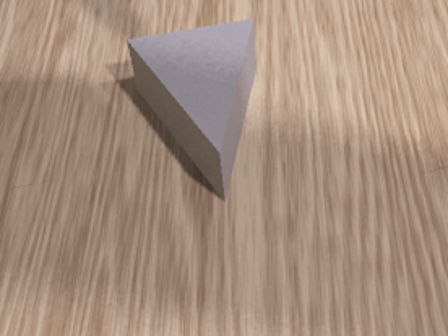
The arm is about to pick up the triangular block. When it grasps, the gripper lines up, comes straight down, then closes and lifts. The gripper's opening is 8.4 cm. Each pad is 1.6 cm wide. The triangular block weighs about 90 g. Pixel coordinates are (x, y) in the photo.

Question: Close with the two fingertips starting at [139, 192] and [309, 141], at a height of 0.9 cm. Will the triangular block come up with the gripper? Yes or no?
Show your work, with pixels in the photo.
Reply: Way in: clear.
The fingers overlap it by 2.7 cm from their tips.
Width at the pads: 1.5 cm
Once gripped, the pads press on it about 20° from head-on.
Weight: about 90 g
Center of mass: [202, 91], 4.3 cm horizontally from the middle of where it's gripped
The pads can hold that.
Answer: Yes
